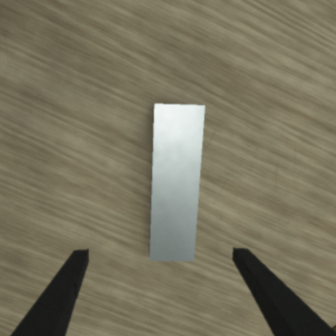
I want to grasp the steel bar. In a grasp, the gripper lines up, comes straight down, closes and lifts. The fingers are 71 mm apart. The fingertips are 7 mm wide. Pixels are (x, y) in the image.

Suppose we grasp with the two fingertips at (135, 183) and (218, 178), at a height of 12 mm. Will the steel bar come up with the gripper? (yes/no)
yes
